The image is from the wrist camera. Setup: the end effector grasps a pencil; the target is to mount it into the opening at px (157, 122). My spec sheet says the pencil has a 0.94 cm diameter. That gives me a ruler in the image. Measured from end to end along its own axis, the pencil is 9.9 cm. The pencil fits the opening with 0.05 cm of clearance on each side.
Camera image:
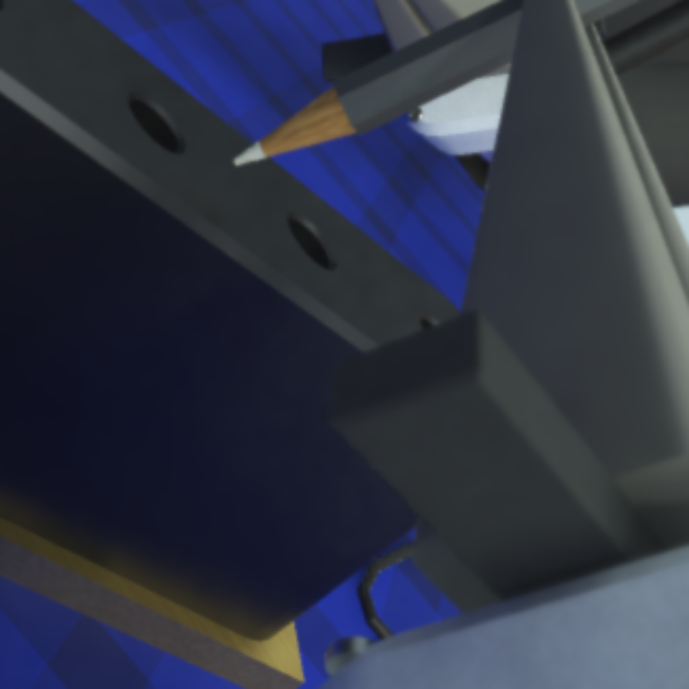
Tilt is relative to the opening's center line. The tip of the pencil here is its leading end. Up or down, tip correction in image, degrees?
Down 14.9°
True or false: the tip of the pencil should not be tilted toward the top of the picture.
True
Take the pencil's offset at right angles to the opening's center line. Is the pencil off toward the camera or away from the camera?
away from the camera
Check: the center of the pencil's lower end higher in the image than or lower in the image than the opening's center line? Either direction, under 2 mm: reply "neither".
lower
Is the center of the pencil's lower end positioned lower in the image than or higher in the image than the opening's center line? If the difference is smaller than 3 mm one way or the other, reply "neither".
lower
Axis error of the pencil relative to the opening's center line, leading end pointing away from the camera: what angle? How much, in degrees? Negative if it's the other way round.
-7.4
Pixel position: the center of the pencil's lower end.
[235, 162]
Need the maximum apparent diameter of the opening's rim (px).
70 px
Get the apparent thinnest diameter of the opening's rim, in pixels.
25 px
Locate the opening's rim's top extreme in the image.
[134, 96]
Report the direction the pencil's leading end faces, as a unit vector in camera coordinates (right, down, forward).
[-0.90, 0.44, 0.01]
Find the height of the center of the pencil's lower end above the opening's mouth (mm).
2.7 mm
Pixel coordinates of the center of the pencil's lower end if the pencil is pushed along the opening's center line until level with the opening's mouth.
[222, 173]
